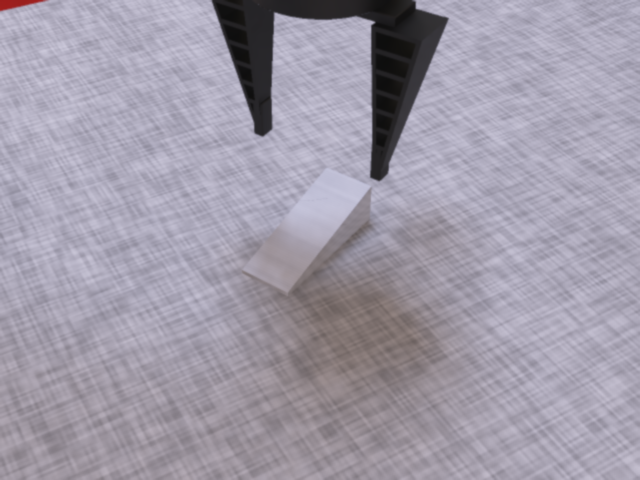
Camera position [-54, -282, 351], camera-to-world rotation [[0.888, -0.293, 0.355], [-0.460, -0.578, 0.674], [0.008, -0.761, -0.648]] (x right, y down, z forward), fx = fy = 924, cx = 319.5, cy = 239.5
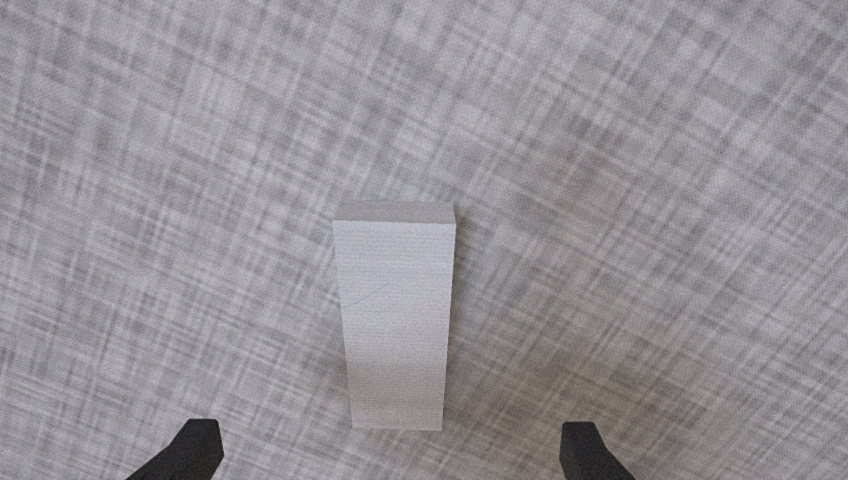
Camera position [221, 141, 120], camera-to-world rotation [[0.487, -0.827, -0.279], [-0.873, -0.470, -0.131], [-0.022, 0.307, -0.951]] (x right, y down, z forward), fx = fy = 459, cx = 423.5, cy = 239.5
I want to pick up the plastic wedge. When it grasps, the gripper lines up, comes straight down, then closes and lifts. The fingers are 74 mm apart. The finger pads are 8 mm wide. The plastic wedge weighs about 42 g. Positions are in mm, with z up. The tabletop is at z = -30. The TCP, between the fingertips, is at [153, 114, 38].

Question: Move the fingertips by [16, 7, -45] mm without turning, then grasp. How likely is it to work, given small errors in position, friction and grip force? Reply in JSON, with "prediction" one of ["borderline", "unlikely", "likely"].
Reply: {"prediction": "borderline"}
